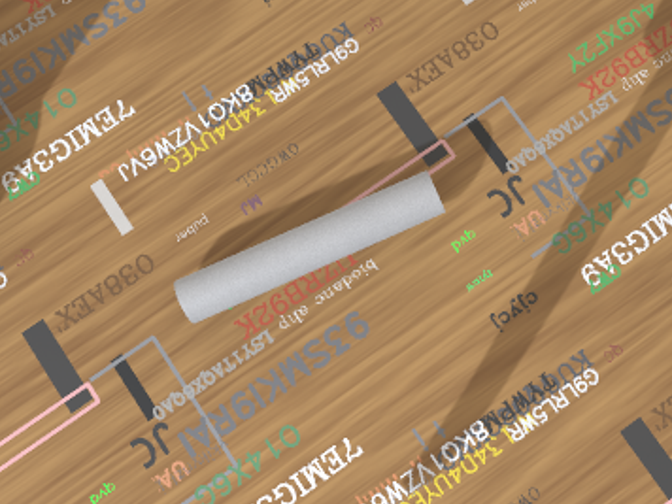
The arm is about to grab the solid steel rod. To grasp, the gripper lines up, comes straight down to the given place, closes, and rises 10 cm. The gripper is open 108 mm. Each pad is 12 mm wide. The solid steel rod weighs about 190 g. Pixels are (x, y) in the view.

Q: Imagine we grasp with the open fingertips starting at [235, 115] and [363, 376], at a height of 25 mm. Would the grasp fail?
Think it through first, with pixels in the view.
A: Way in: clear.
Between the pads: nothing. They close 8 mm short of it.
Answer: Yes.
